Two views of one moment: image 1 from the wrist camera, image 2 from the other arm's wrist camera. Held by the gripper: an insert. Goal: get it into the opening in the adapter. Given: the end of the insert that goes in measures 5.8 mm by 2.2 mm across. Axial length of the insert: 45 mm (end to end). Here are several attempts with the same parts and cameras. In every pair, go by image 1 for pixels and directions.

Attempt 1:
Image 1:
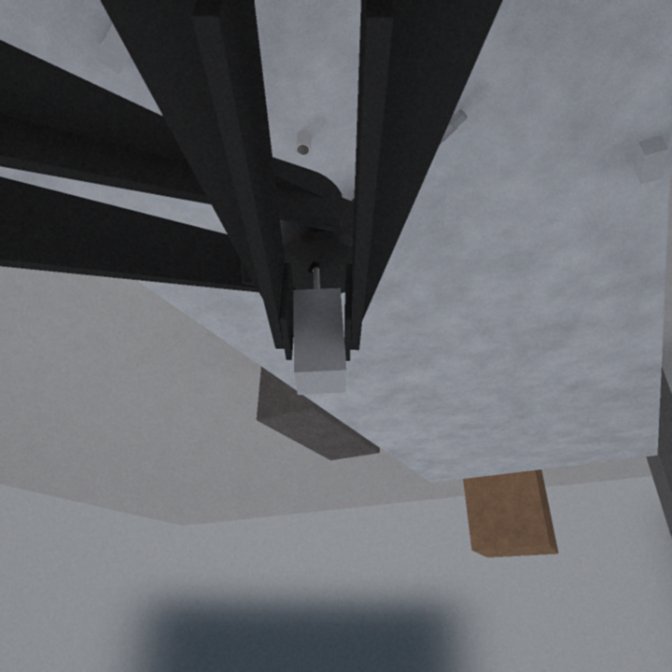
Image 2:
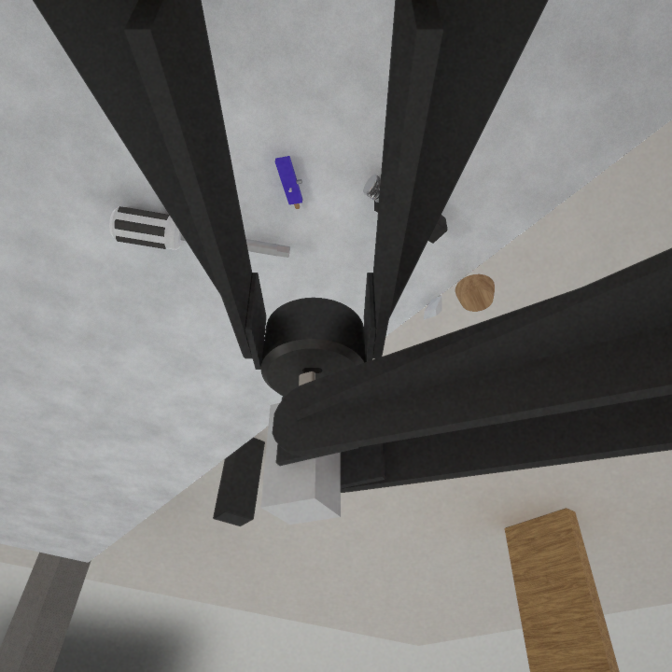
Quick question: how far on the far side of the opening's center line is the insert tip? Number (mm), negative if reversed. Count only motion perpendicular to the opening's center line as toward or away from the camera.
2.4

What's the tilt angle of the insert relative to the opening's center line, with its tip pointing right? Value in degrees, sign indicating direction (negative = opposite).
-3

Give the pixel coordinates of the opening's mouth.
(313, 267)

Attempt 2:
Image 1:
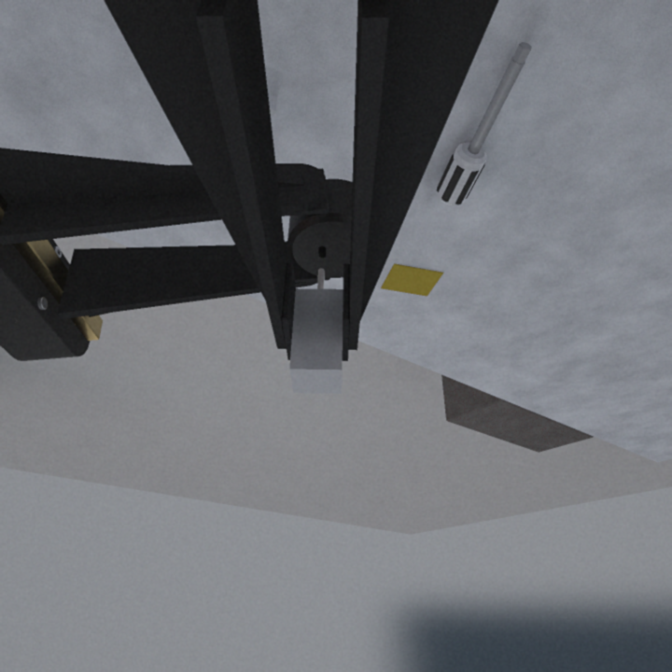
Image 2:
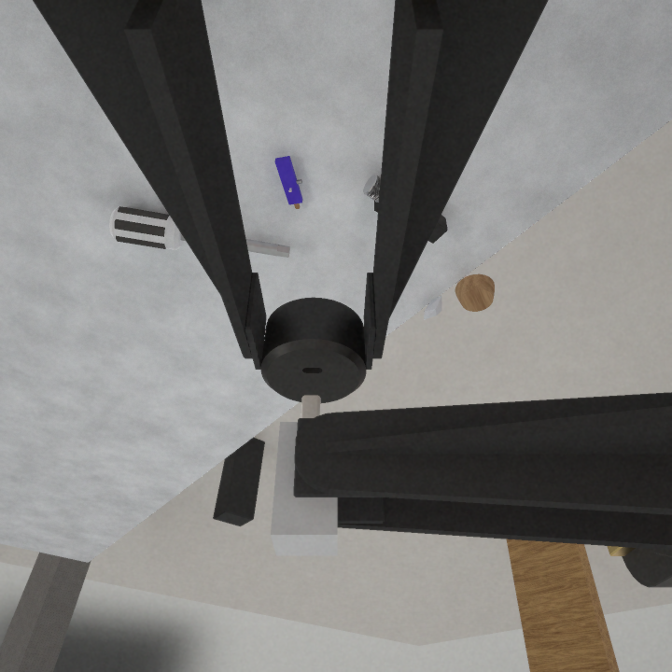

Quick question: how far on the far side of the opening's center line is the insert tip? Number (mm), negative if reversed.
0.0

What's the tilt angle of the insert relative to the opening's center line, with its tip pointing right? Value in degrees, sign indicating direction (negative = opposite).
0

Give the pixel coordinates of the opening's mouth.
(322, 252)

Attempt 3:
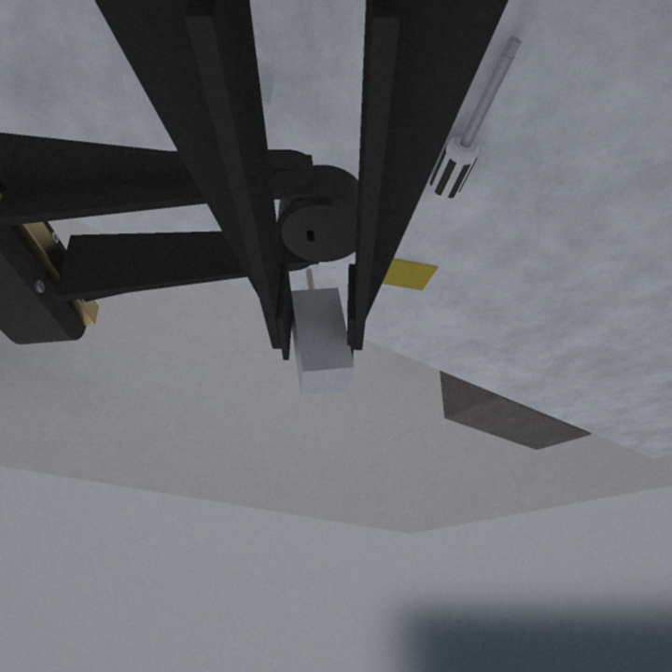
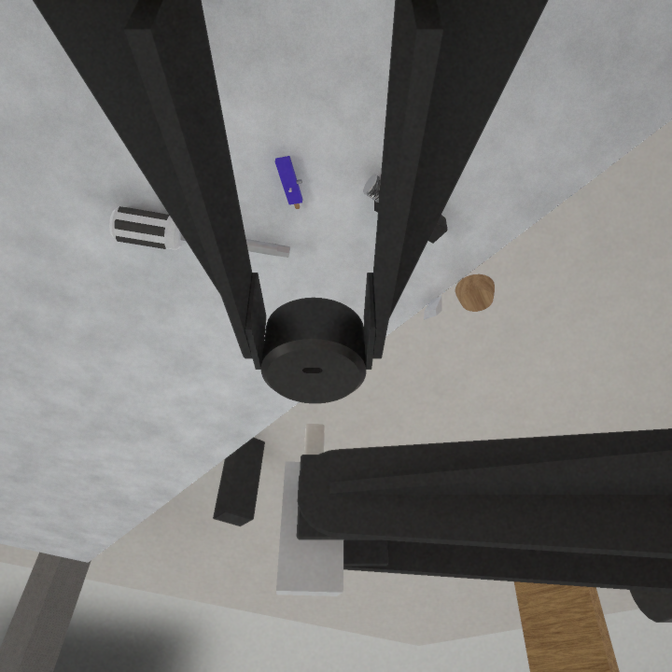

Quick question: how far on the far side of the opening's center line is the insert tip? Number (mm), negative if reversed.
-1.5

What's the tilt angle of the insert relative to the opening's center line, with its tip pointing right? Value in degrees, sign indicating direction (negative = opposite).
-10

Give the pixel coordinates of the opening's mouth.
(310, 235)

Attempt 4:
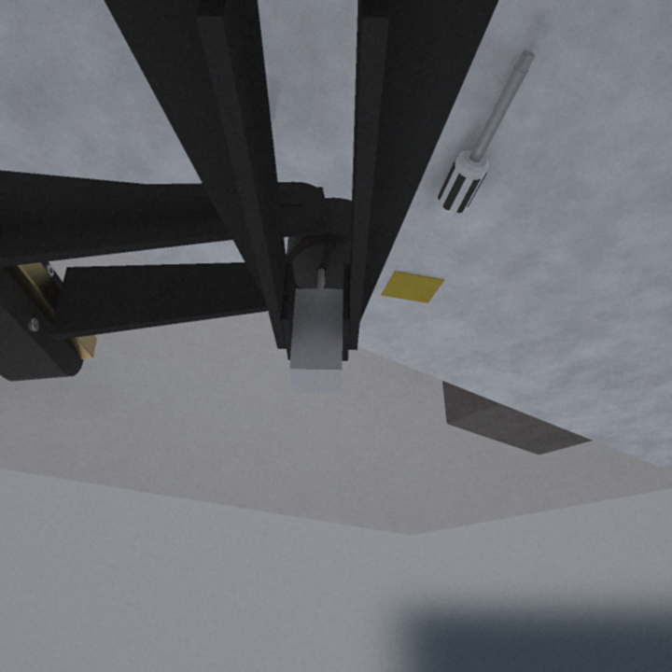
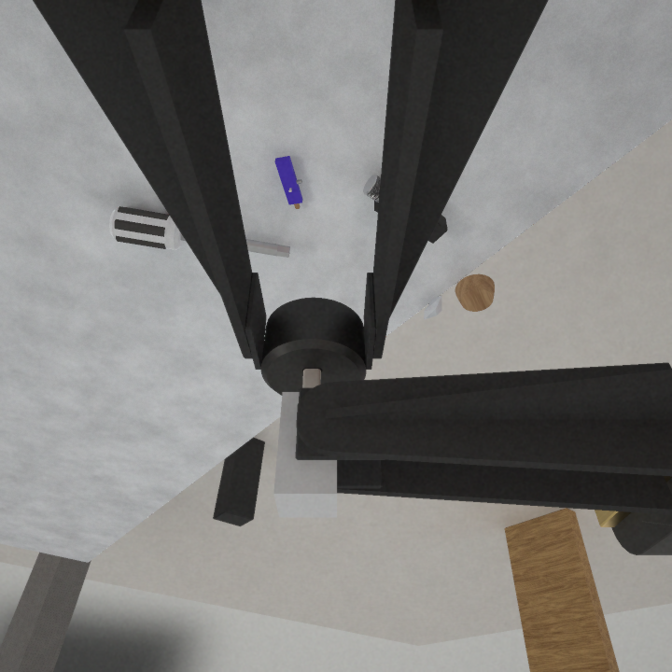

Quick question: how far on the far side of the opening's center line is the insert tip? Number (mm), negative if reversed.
0.1

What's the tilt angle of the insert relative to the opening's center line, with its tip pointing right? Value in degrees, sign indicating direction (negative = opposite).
0

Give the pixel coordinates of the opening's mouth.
(321, 272)

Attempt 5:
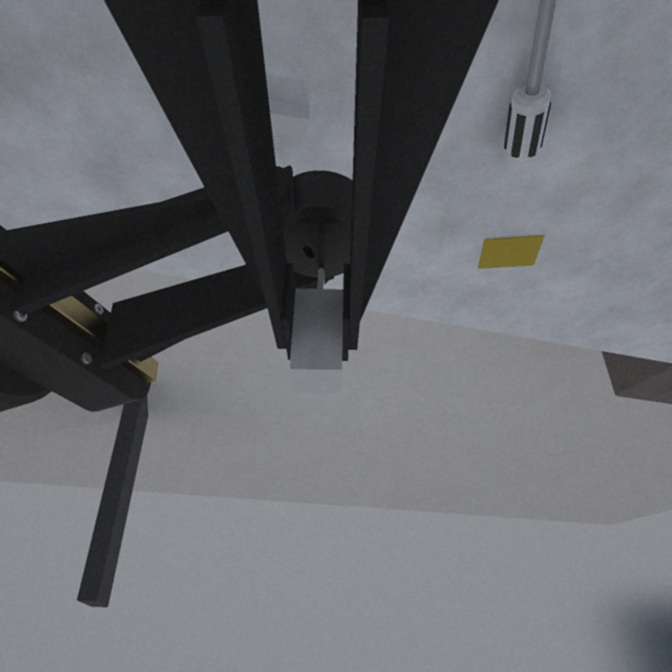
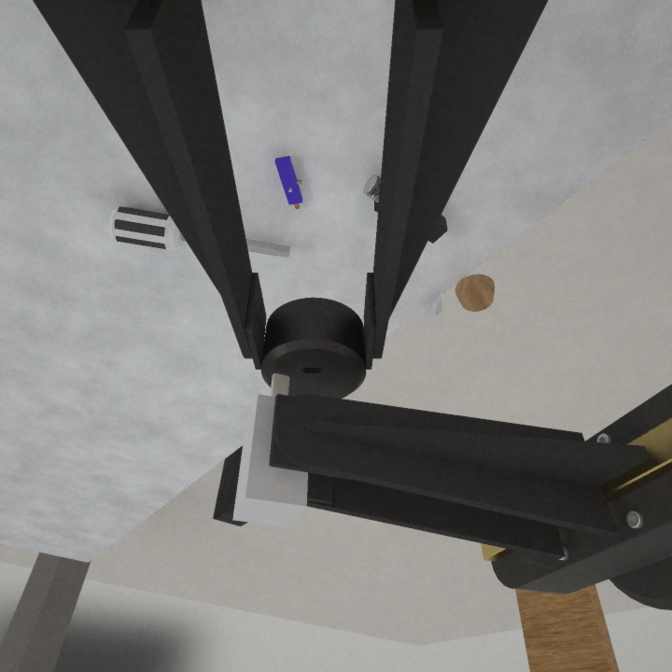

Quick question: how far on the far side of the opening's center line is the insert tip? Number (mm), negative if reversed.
9.0

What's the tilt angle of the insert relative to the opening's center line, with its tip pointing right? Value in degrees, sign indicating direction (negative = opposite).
0

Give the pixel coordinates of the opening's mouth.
(308, 252)
